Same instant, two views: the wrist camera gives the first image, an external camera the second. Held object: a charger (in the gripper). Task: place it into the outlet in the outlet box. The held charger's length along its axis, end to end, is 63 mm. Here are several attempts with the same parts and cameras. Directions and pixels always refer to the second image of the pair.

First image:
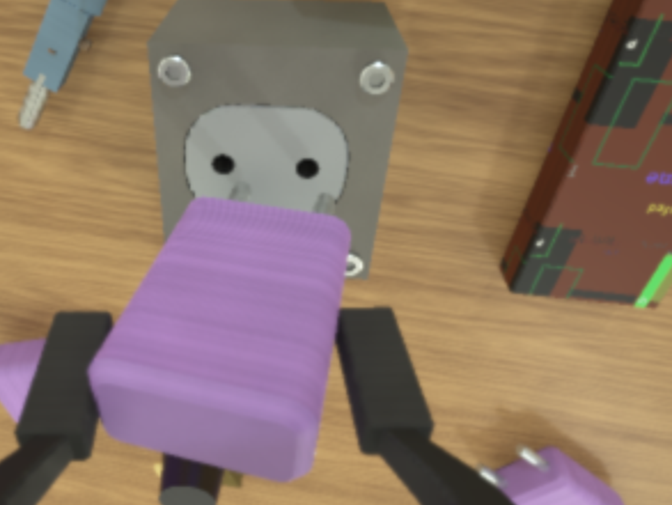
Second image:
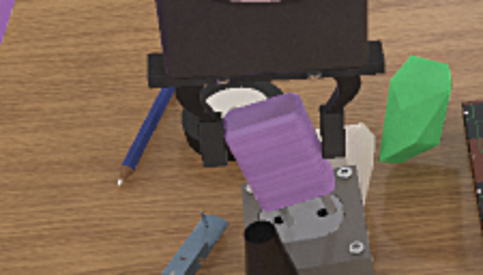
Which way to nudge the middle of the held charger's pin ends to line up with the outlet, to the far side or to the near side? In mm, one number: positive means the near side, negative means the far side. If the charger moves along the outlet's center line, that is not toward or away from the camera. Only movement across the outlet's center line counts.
-5

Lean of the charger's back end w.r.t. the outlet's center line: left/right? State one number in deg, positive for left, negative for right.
+10

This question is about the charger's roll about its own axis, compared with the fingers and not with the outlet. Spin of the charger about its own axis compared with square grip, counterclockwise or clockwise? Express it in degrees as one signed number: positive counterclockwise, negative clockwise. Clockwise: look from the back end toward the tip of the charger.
0

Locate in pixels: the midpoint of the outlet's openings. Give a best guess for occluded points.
(301, 216)

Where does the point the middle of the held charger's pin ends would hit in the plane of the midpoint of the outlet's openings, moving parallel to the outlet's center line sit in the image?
(312, 222)

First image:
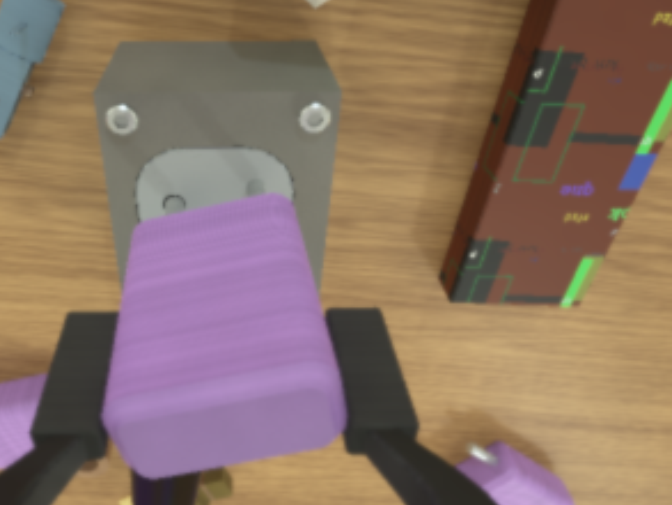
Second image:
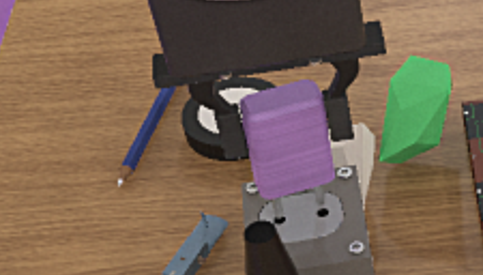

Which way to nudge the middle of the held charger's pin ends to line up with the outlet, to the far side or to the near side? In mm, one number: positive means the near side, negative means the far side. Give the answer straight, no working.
+3

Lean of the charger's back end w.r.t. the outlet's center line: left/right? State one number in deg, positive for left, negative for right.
-2

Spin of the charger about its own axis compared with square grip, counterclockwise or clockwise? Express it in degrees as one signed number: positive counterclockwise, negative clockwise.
+13

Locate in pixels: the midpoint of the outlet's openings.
(301, 216)

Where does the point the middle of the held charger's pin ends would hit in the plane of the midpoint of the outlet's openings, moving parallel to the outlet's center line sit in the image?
(300, 211)

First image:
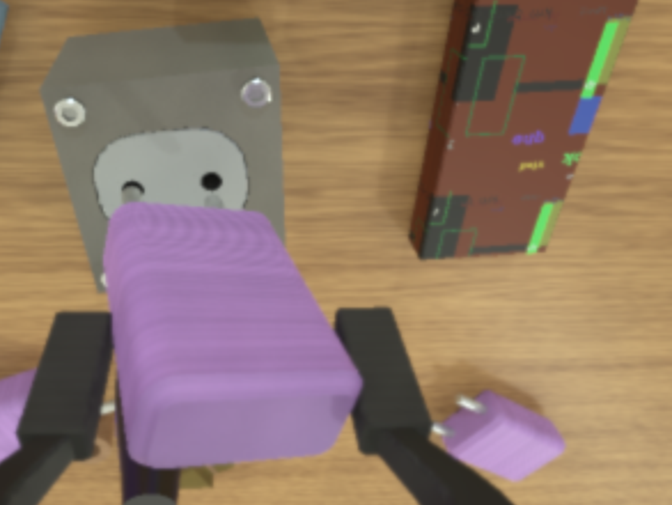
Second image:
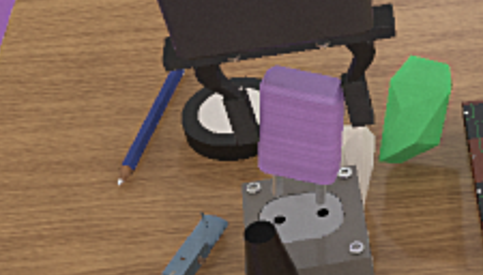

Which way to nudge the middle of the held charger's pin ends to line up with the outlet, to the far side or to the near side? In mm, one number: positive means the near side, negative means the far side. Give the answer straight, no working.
+2

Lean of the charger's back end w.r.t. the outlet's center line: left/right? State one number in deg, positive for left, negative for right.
-11

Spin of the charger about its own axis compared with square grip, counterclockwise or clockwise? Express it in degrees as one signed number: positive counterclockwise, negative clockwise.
-15

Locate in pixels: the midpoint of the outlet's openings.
(301, 216)

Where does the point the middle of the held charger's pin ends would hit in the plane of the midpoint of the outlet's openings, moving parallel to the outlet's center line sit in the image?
(301, 212)

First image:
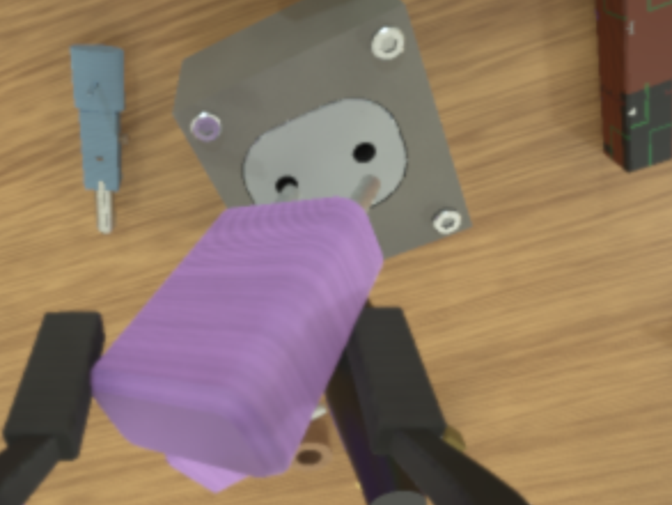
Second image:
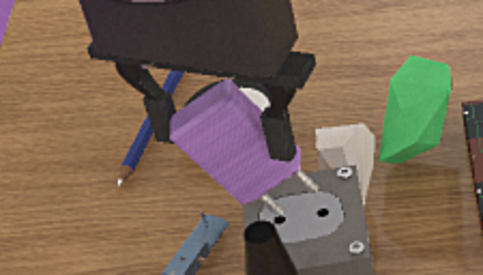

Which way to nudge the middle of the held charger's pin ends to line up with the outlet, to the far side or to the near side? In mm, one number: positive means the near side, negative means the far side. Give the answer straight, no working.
0

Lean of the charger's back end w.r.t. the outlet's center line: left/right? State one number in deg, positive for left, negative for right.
+29

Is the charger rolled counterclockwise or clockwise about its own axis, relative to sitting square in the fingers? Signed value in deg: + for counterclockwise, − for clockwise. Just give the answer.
+28

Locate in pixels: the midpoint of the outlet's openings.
(301, 216)

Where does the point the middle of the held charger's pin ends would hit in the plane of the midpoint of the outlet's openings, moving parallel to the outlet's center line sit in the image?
(301, 215)

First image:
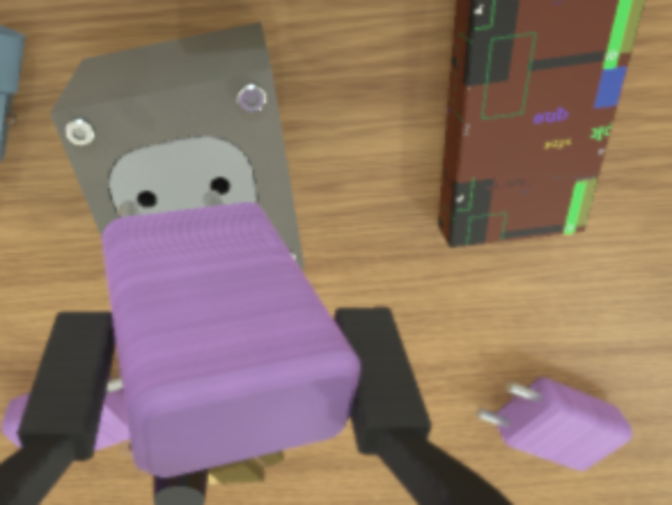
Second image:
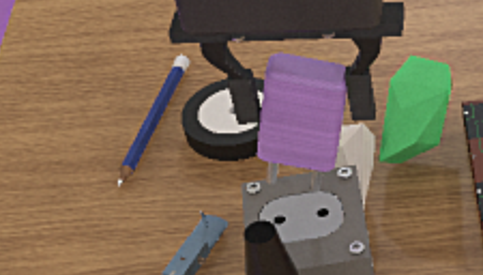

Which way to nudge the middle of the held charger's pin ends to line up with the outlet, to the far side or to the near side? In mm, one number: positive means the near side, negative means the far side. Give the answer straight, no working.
+6

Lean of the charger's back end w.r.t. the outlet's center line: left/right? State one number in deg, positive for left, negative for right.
-15

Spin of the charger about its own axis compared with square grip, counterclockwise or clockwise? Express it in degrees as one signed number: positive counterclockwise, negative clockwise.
-1

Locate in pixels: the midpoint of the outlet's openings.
(301, 216)

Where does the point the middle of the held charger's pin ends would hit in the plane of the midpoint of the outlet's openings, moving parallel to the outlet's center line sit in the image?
(298, 207)

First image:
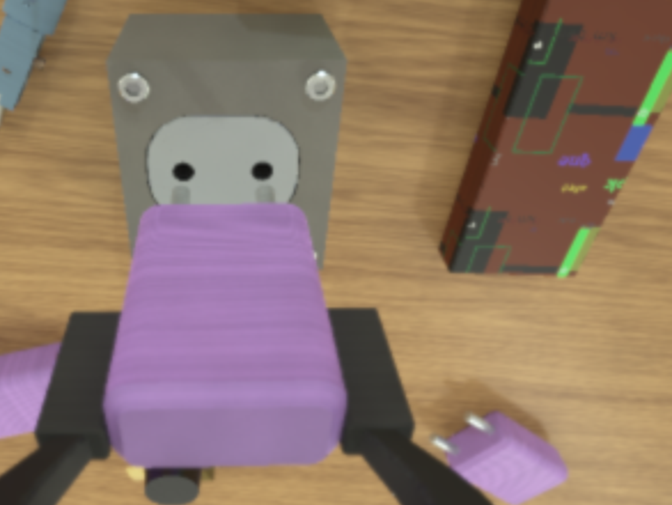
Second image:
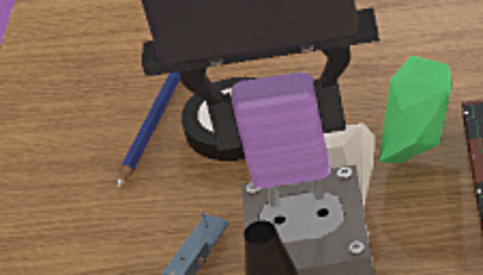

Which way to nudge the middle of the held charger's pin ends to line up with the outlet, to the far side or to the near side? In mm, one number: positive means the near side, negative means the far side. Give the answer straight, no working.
0

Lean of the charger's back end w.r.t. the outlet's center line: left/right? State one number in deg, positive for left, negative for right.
0

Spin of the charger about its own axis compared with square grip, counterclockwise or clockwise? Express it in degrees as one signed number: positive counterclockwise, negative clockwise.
0

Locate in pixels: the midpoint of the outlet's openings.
(301, 216)

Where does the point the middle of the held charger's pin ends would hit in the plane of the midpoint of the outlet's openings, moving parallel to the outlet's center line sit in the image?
(301, 216)
